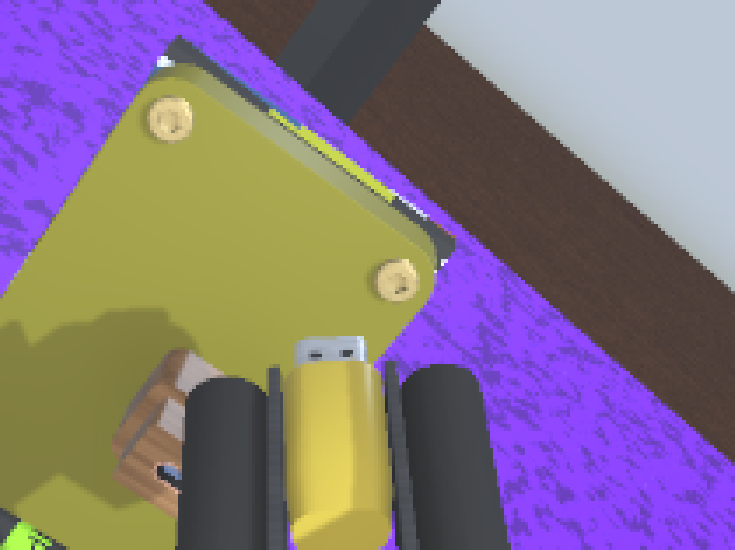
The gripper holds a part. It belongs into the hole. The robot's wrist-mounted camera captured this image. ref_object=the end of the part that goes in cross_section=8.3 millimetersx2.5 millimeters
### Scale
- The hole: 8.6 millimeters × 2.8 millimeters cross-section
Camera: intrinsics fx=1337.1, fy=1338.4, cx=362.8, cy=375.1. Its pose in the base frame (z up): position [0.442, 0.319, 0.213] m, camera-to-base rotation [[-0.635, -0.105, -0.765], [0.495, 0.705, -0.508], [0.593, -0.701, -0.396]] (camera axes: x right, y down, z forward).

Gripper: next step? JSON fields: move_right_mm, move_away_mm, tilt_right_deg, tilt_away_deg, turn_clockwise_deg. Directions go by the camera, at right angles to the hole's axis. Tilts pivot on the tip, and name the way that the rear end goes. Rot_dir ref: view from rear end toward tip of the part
{"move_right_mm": -12.9, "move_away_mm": 33.0, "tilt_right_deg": -10, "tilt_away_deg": -12, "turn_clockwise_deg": 38}
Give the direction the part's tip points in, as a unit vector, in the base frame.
[-0.48, -0.87, 0.12]
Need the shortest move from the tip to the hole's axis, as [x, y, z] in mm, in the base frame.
[0.5, -0.5, -35.4]
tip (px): (330, 344)
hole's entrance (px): (183, 483)
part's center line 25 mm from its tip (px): (339, 499)
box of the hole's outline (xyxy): [155, 463, 211, 503]
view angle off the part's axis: 39°
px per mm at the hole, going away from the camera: 6.2
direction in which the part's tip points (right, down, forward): [-0.06, -0.65, 0.76]
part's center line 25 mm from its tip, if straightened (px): (309, 451)
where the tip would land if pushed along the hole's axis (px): (340, 298)
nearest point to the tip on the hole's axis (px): (163, 539)
